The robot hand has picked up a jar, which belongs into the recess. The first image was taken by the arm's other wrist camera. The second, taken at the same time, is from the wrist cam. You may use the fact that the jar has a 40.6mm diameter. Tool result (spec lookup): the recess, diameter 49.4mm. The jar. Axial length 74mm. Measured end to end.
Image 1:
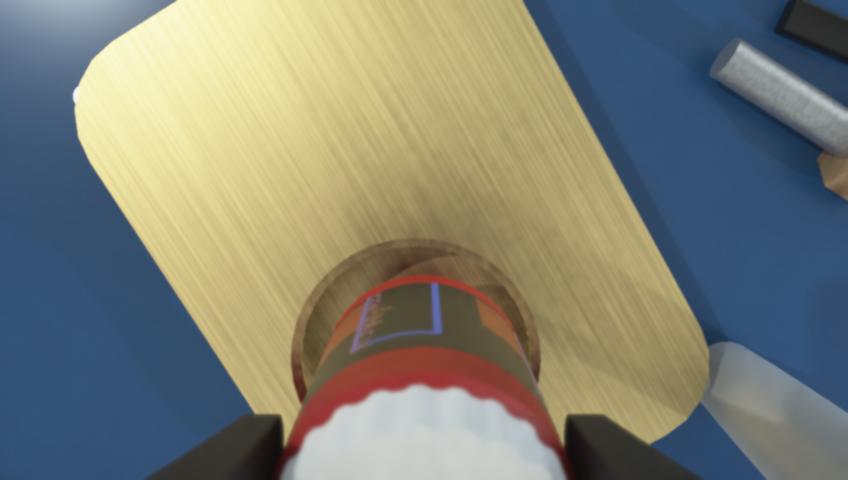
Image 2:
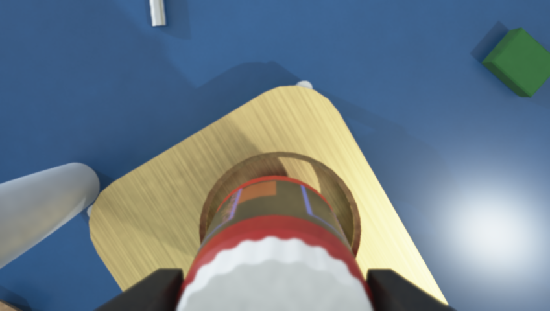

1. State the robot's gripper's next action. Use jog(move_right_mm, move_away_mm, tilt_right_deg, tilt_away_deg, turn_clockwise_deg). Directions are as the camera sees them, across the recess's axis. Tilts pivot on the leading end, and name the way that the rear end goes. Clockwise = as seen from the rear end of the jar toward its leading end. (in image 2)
jog(1.7, -0.1, 0, 0, 0)
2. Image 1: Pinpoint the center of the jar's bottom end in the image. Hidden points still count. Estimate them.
[423, 369]
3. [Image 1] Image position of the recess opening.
[415, 361]
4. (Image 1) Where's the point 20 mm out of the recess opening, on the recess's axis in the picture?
[414, 395]
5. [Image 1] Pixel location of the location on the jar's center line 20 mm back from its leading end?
[423, 405]
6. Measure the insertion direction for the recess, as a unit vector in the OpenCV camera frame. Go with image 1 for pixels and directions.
[0.00, -0.16, 0.99]
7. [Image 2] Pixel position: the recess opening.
[280, 231]
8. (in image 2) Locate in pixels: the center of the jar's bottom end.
[275, 237]
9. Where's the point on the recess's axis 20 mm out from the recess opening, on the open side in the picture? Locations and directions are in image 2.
[281, 252]
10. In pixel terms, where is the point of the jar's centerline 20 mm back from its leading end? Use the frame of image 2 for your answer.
[275, 258]
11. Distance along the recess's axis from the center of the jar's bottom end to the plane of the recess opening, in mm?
5.4 mm
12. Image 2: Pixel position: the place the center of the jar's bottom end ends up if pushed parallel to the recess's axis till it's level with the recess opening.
[275, 232]
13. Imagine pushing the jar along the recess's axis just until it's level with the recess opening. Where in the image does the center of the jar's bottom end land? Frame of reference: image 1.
[423, 360]
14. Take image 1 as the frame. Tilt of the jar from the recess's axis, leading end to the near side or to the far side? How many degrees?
0.1° to the near side
